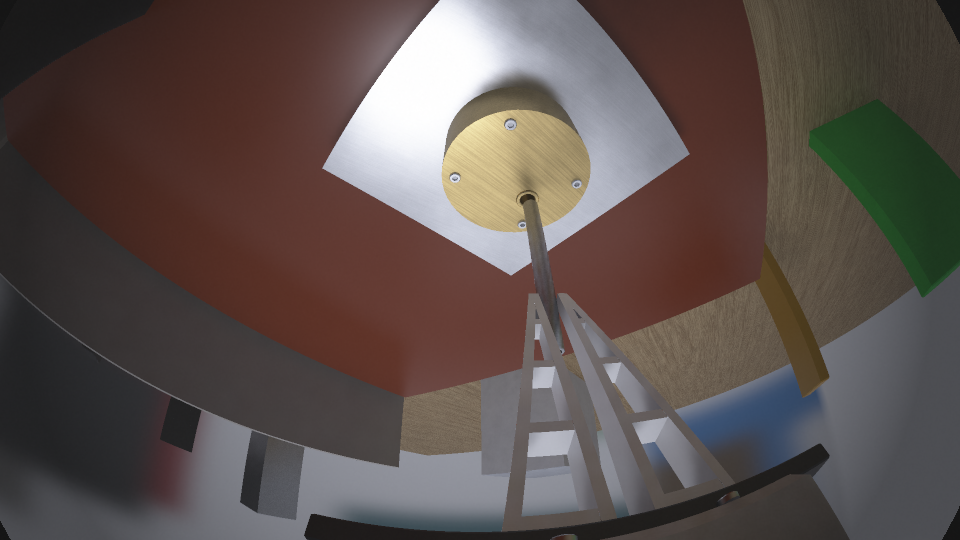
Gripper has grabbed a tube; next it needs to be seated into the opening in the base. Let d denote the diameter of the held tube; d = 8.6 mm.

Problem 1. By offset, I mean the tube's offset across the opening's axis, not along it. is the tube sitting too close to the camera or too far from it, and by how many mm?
too close to the camera, 4.0 mm

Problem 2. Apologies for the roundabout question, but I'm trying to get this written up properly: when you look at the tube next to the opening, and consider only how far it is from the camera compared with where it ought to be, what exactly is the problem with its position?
It's too close to the camera

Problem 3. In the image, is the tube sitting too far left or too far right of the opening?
Right

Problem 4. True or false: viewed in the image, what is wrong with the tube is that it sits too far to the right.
True
